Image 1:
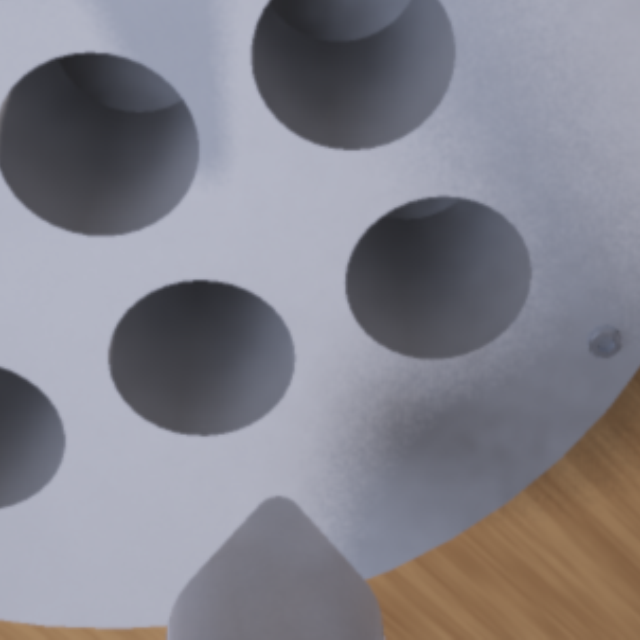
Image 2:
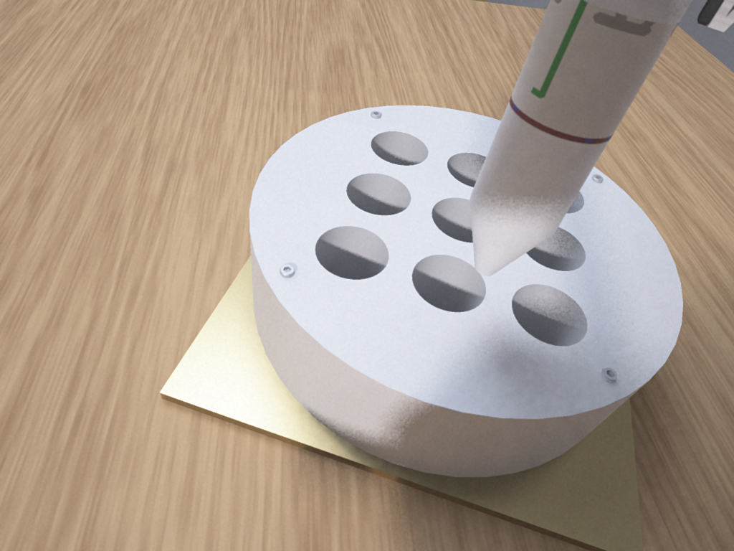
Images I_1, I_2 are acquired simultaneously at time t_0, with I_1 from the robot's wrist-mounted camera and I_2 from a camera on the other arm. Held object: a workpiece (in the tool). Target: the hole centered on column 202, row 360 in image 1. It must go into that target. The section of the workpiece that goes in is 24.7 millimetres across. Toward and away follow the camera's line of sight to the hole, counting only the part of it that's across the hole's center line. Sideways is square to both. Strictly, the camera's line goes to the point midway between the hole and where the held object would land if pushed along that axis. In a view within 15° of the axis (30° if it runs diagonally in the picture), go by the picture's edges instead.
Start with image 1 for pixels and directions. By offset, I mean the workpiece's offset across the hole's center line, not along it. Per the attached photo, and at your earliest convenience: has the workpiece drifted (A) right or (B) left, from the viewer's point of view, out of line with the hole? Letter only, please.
A
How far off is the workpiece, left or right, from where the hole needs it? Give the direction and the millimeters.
11.6 mm right
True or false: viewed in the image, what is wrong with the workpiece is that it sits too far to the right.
True
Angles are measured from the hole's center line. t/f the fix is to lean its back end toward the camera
false
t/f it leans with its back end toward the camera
true
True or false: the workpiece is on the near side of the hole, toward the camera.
False
